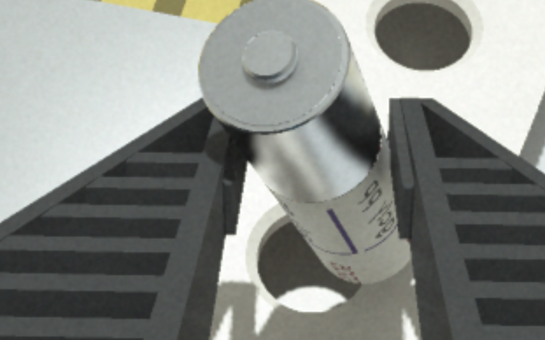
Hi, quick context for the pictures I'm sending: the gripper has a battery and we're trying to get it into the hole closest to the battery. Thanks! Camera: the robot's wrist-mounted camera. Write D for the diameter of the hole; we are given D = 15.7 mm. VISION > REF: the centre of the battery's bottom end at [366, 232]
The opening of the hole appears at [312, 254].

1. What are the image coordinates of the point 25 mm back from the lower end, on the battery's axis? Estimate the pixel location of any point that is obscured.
[328, 163]

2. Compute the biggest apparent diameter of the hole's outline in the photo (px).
113

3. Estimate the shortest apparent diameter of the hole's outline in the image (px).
104

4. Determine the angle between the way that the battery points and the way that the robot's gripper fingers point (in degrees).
49

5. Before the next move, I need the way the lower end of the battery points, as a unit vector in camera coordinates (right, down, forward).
[0.21, 0.39, 0.90]

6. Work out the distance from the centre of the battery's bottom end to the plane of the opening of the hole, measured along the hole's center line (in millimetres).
5.0

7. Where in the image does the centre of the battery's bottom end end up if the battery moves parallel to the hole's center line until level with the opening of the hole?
[364, 247]

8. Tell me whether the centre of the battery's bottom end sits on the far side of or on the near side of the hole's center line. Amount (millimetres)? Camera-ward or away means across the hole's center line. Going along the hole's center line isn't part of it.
1.6 mm to the far side

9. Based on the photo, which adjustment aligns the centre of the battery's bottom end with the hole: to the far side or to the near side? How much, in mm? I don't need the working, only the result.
1.6 mm to the near side

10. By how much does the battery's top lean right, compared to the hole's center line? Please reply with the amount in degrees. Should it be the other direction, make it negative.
-12

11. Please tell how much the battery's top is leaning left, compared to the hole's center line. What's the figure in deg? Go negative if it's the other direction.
+12

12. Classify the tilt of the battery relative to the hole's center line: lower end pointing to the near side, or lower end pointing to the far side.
Far side

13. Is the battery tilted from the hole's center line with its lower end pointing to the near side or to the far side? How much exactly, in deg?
7° to the far side
